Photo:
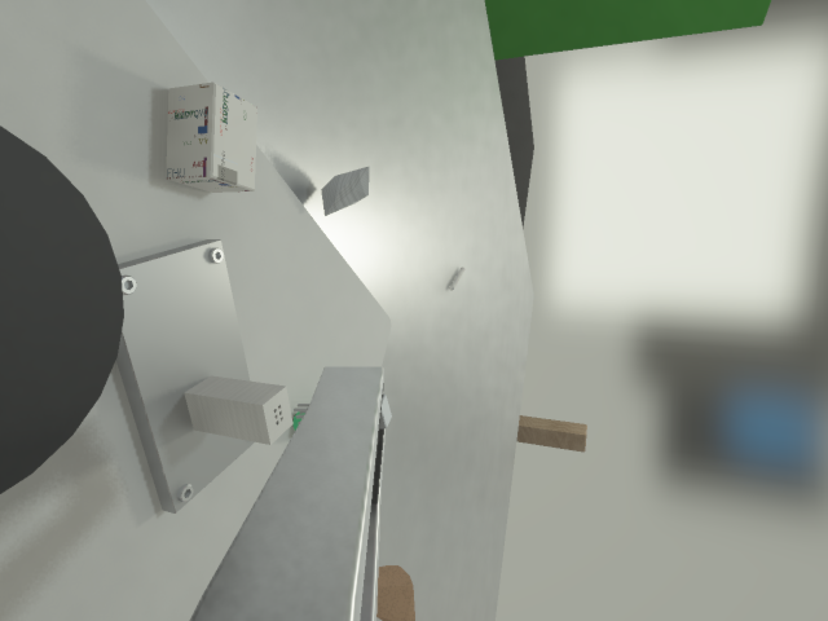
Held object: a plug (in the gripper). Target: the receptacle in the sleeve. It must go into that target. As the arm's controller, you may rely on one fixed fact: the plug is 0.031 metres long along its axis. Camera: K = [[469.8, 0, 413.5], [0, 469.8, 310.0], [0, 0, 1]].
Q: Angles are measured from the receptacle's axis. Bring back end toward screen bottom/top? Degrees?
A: Toward screen bottom, 9.6°
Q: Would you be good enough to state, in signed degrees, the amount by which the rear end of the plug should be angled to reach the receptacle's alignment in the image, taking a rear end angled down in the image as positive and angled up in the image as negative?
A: +9.6°
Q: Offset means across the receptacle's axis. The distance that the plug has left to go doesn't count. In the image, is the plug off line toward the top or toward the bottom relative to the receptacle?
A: Toward the top
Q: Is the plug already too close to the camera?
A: Yes
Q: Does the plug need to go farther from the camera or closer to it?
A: Farther from the camera, by 16 mm.
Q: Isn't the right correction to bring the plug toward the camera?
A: No
